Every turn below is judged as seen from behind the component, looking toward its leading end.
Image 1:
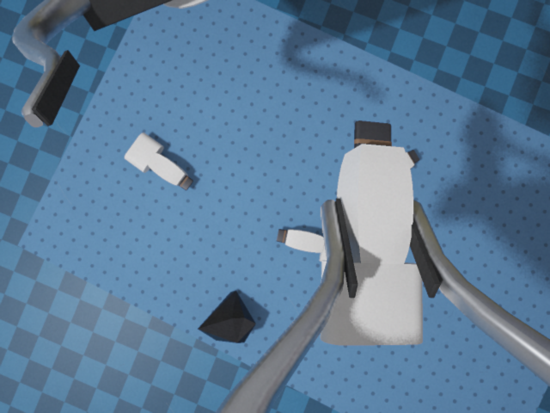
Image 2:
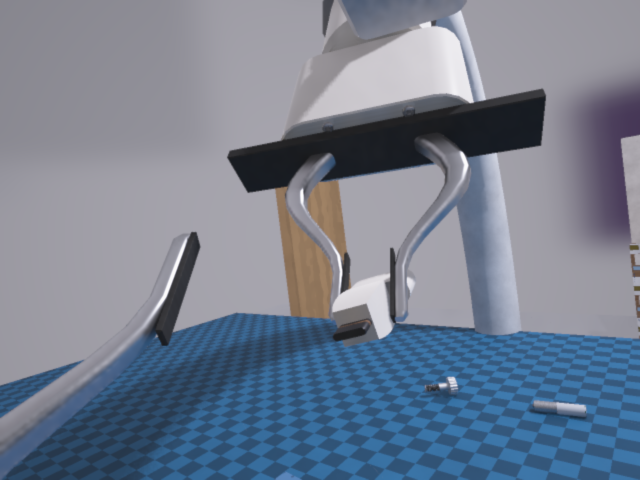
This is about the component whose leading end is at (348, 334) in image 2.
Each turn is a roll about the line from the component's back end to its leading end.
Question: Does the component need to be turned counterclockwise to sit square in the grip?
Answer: Yes
